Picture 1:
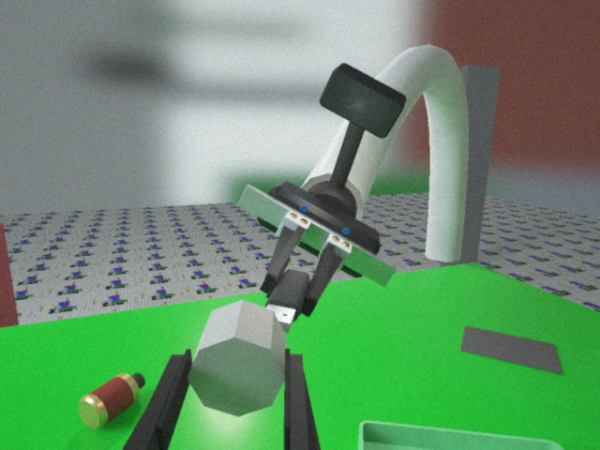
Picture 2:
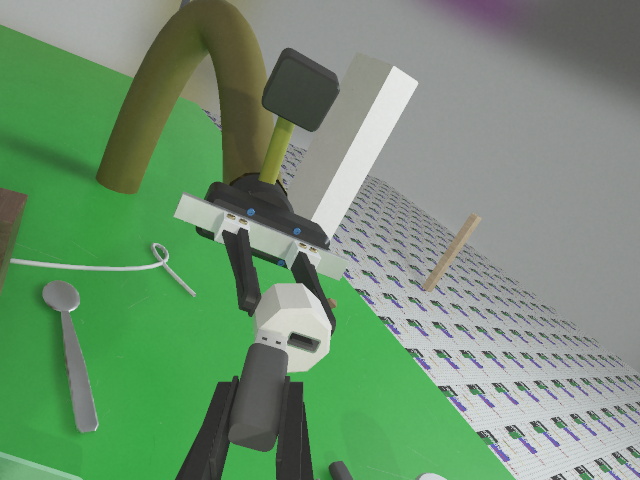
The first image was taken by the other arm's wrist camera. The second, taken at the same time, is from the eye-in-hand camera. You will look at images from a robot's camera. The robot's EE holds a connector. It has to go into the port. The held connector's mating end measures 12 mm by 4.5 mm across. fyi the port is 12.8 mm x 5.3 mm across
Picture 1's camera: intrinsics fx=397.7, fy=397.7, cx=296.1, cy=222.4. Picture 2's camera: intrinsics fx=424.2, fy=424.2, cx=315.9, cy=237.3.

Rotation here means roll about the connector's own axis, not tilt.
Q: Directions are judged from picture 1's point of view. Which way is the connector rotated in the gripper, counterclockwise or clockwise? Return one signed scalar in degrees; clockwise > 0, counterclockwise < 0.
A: -19.1

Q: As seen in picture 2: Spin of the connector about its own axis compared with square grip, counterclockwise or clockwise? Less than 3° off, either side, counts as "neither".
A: clockwise
